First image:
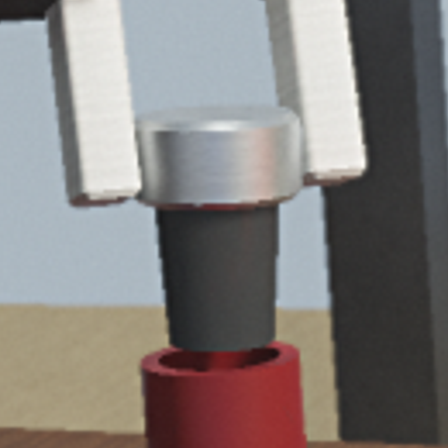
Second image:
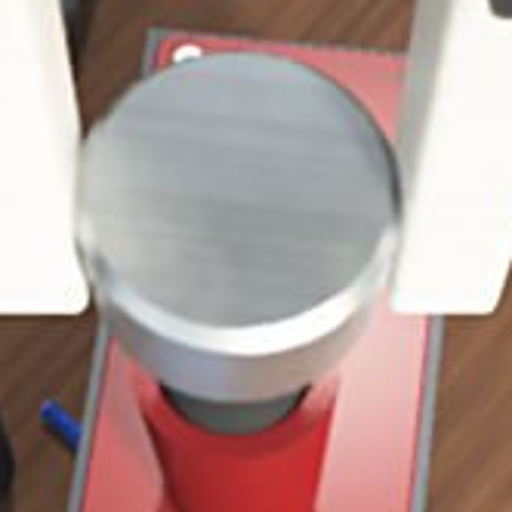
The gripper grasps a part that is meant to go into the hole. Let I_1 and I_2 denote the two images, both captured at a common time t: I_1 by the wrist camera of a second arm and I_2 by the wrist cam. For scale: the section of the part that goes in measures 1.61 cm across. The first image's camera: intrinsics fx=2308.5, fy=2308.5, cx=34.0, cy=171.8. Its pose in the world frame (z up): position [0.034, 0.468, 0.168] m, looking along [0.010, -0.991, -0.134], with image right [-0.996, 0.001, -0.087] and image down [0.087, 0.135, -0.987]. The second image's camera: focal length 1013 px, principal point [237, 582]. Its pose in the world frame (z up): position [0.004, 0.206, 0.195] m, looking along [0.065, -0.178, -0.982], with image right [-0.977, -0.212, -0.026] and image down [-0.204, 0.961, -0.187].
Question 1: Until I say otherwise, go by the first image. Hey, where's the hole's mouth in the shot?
[219, 356]

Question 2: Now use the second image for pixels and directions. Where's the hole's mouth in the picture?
[235, 357]

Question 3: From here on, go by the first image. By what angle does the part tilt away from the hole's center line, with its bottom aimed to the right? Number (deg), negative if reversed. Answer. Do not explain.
-2

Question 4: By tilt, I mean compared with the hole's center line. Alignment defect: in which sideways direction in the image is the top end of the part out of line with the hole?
Right

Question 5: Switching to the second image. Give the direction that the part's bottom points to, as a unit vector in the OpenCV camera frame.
[-0.01, 0.18, 0.98]

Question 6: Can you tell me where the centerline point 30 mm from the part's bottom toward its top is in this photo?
[238, 190]

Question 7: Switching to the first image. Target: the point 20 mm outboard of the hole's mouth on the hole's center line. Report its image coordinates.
[207, 209]

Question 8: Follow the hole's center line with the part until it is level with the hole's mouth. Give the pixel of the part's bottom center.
[223, 359]

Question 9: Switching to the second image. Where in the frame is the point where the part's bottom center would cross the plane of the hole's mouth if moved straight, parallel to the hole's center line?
[234, 375]

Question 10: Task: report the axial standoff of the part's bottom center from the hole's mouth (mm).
3 mm

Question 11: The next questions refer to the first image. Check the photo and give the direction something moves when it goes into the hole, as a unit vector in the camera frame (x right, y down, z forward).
[0.09, 0.99, 0.13]

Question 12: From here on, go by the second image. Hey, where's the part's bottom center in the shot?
[234, 365]

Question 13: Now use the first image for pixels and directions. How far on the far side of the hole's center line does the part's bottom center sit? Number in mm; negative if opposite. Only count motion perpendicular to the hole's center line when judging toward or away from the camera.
-2

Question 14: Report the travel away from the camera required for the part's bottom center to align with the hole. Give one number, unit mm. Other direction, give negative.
+2

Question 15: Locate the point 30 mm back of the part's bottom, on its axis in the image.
[213, 115]

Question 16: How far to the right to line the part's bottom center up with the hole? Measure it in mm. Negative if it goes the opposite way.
-1

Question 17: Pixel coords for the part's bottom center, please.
[221, 340]
